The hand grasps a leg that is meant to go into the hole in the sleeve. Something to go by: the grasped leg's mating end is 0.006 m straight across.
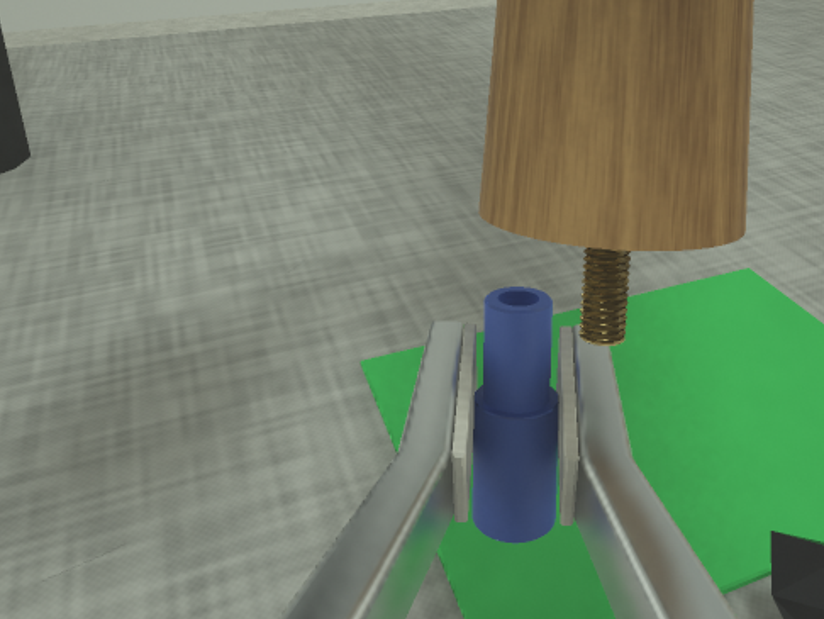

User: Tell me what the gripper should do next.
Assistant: Swing the leg's back end 4° towards the camera, pivoting on its tip. Move the leg 11.8 mm left and 24.6 mm away from the camera. Then guide it straight in.
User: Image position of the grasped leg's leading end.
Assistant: (602, 338)
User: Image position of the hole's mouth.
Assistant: (518, 298)
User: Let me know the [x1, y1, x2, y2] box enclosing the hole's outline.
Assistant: [497, 290, 539, 306]
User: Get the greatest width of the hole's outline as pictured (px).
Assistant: 41
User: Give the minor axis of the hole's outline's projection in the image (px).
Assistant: 16
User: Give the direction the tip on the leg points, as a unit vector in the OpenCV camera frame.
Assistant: [-0.05, 0.99, 0.11]
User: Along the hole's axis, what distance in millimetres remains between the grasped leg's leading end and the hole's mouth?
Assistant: 4.9 mm
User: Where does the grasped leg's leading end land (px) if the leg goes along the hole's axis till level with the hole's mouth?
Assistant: (600, 374)
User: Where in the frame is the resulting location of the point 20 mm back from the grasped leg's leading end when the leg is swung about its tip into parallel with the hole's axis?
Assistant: (607, 184)
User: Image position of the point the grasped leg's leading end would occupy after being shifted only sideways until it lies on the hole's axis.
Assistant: (519, 268)
